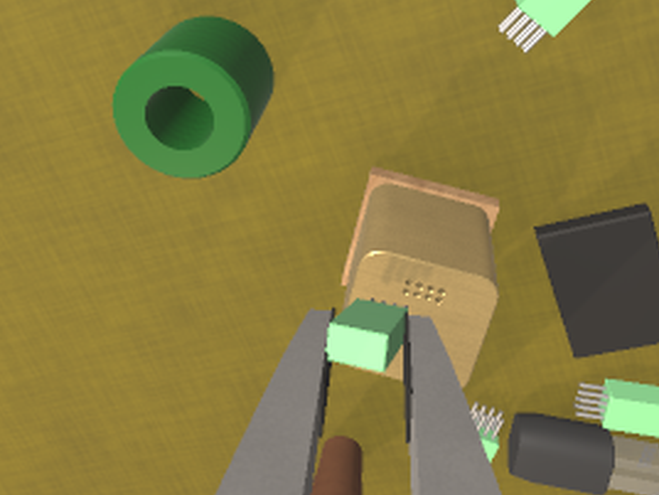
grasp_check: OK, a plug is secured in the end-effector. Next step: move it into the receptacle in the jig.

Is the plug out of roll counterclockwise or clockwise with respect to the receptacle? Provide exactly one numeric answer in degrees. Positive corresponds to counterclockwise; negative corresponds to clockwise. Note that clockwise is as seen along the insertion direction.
11.3

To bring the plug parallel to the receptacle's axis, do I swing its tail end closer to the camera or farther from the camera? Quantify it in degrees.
30.3° farther

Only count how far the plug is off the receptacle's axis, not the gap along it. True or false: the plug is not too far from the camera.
False

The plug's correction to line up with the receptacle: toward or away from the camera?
Toward

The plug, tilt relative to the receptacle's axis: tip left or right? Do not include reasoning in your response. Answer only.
right

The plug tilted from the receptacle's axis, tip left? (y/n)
no
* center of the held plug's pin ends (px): [388, 310]
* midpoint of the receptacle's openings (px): [423, 291]
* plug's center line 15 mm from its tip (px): [372, 328]
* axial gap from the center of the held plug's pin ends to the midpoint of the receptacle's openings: 3.9 mm
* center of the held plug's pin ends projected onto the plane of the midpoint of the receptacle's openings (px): [389, 296]
